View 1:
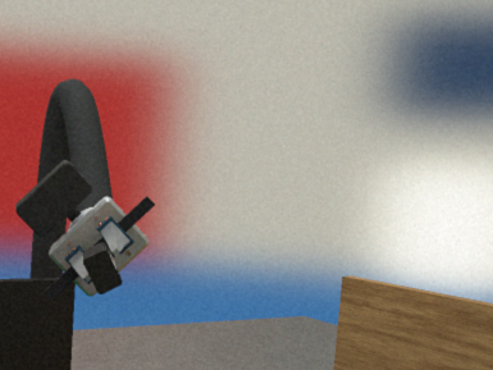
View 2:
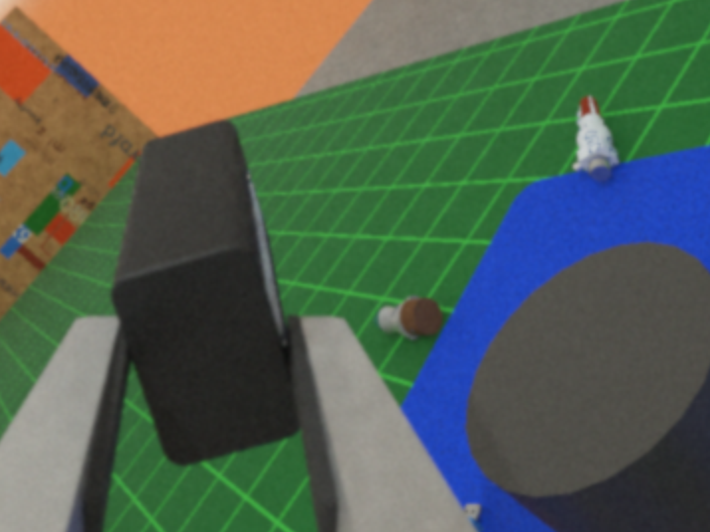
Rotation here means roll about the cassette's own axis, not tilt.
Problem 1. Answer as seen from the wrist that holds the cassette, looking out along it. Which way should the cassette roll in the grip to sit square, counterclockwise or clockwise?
clockwise

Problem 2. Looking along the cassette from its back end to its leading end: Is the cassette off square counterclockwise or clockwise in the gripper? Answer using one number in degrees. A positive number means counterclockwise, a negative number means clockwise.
17
